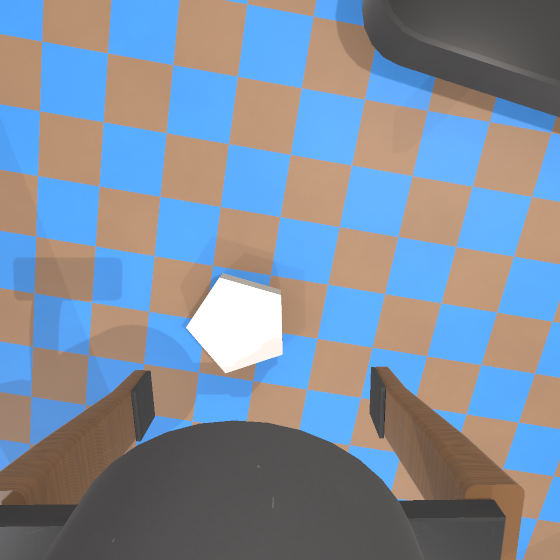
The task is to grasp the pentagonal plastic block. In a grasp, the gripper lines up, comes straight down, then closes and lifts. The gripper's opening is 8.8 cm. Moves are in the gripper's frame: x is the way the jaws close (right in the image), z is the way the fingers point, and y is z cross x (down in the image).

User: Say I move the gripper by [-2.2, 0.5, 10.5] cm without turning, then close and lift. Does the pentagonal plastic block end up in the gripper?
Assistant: Yes.

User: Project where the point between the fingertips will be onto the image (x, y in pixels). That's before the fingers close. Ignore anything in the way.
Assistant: [236, 321]

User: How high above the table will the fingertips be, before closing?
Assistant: 0.4 cm

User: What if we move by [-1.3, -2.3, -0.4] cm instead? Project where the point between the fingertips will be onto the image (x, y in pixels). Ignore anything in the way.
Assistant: [225, 343]

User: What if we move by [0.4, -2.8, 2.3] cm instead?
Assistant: [270, 309]

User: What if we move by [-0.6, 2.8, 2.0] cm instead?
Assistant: [253, 425]

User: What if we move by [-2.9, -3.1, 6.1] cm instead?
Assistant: [212, 284]
